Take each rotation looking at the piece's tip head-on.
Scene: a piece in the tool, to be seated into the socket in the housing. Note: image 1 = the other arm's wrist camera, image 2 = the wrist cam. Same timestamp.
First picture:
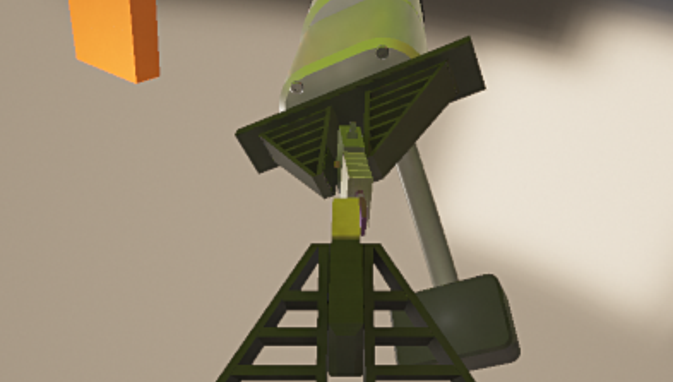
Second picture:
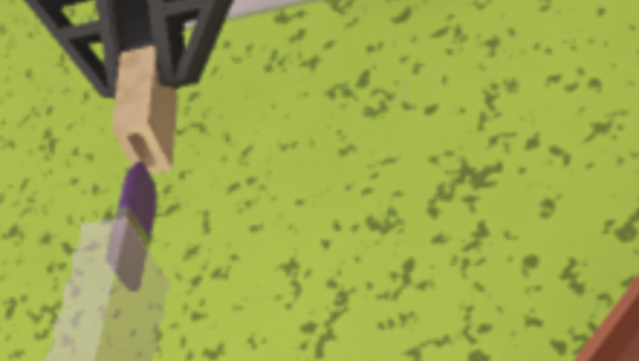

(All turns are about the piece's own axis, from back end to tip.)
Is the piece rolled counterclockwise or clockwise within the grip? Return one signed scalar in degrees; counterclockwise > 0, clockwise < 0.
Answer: -27
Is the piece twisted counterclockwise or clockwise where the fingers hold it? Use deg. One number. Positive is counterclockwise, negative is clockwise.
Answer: -27
